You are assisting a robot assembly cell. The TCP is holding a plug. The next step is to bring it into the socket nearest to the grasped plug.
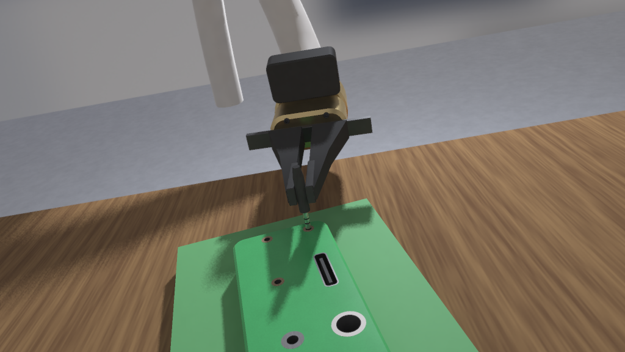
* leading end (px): (308, 228)
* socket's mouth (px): (308, 228)
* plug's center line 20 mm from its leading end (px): (303, 202)
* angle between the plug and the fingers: 90°
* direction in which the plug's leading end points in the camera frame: [0.17, 0.89, 0.43]
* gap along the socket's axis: 0.000 m
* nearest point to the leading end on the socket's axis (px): (308, 228)
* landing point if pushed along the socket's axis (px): (308, 228)

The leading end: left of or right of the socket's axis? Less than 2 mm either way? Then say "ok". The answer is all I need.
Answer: ok

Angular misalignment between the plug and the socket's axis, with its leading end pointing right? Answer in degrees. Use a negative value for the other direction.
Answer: 0
